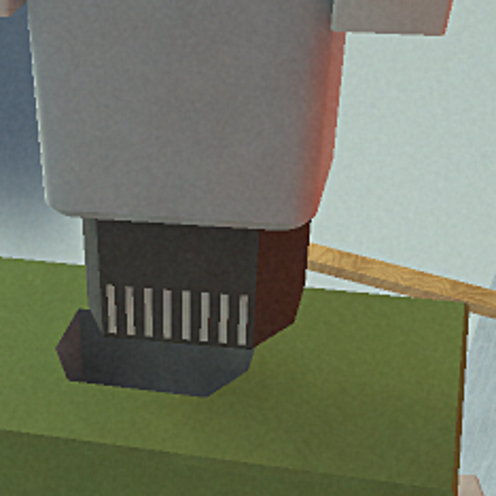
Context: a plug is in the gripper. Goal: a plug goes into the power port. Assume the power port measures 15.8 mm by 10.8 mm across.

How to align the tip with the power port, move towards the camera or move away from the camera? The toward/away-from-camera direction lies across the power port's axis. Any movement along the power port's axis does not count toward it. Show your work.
Tip at (191, 310), power port at (153, 352)
Gap along the axis ≈ 5.5 mm
Pushed straight in, it lands at (190, 376)
Its miss has a component of 24.3 px towards the camera
Scale that way ≈ 6.9 px/mm
Offset = 24.3 / 6.9 = 3.5 mm
=> Away
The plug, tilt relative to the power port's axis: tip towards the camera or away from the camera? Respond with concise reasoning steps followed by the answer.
If it were straight, the plug would be seen about 61° from end-on
It's seen about 63° from end-on
Its tail end leans 63 - 61 = 2° away from the camera, so its tip points towards the camera
=> Towards
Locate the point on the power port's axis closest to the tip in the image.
(152, 287)
